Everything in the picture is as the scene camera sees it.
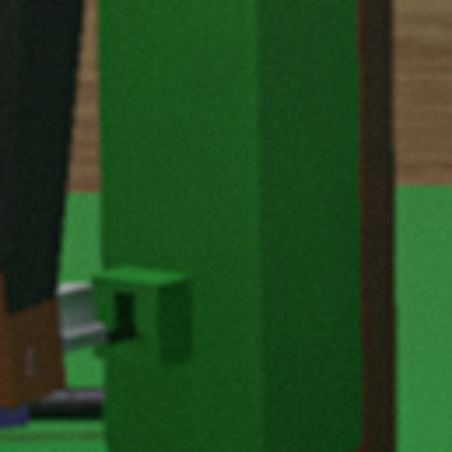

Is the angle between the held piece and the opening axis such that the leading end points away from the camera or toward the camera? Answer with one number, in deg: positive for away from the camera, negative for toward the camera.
0
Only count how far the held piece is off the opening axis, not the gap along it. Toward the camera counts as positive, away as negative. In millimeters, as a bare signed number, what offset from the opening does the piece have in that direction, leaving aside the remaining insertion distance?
-1.8
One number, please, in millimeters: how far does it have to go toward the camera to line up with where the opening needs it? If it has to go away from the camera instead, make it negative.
+1.8 mm
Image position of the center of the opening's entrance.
[125, 321]
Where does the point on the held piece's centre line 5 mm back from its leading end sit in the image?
[66, 316]
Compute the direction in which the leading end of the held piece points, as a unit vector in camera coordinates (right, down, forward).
[0.70, -0.07, 0.71]
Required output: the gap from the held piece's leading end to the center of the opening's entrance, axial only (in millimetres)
7.3 mm
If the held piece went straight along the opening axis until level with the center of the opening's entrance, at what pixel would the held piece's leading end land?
[112, 304]
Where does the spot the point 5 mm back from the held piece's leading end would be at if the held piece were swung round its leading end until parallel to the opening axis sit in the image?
[66, 316]
